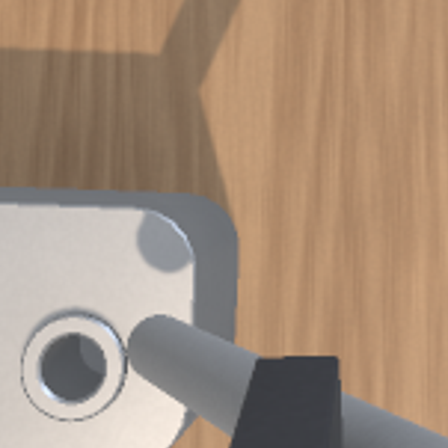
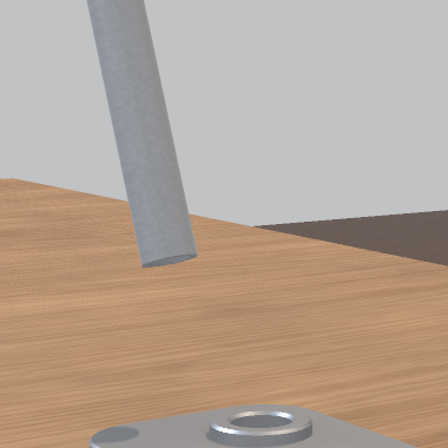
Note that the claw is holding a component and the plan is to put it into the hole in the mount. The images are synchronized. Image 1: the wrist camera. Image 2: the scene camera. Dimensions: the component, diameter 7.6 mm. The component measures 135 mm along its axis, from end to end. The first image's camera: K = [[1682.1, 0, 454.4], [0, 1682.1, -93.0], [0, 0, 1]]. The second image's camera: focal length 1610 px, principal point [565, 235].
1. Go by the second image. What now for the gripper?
Swing the component's tail end 11.6° right and 16.5° closer to the camera, pivoting on its tip. Move the component 12 mm right and 9 mm closer to the camera. Then guide it straight in.
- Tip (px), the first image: [158, 347]
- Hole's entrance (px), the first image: [71, 368]
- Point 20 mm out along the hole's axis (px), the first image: [33, 392]
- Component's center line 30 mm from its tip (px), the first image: [213, 377]
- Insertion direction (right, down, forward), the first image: [0.00, 0.13, 0.99]
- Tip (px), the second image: [169, 260]
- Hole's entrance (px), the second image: [261, 419]
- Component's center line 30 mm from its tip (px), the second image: [125, 50]
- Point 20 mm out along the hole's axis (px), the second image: [262, 271]
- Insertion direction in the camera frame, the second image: [-0.03, 0.99, 0.14]
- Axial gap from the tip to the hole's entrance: 20 mm
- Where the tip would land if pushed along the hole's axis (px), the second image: [170, 404]
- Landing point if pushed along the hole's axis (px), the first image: [185, 327]
